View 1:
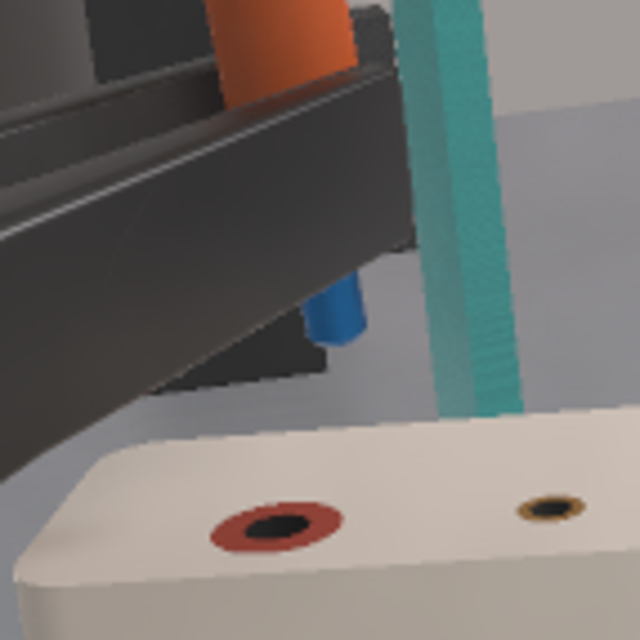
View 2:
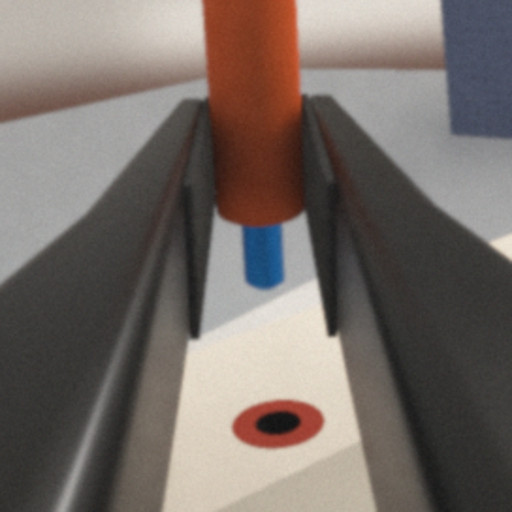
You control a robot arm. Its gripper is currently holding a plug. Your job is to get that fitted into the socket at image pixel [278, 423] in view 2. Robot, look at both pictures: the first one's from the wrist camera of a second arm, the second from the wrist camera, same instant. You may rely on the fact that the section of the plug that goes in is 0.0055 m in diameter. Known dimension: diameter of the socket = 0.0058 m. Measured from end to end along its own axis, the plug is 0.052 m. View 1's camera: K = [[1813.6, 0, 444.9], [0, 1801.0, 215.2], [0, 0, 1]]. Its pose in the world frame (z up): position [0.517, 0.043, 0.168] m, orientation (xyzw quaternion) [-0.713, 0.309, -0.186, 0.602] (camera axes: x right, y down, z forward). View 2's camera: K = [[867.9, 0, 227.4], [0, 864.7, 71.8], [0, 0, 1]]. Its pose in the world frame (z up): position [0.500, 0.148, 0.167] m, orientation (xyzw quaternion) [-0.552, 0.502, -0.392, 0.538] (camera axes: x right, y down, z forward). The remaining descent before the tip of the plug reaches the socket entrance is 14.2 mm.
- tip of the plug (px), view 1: [339, 338]
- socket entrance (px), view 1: [277, 527]
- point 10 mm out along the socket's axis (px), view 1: [262, 418]
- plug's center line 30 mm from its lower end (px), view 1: [279, 16]
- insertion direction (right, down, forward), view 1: [0.11, 0.97, 0.21]
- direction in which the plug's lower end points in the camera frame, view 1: [0.15, 0.93, 0.33]
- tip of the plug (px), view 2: [265, 283]
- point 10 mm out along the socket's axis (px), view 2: [269, 346]
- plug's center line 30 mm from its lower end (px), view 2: [253, 68]
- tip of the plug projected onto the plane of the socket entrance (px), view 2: [275, 382]
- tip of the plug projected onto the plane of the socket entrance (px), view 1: [357, 486]

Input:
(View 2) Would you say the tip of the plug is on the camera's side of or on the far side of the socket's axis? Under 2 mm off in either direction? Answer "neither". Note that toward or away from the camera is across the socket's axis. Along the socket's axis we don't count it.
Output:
far side

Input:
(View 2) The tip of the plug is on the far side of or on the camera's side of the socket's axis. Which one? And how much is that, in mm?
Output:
far side, 10.6 mm

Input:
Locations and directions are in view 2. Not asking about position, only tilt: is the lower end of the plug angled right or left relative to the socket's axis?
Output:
left

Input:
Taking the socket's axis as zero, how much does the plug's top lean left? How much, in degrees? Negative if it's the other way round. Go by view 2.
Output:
-3

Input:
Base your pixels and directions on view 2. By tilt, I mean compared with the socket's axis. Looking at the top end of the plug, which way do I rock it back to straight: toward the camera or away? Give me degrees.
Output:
Away from the camera, 8°
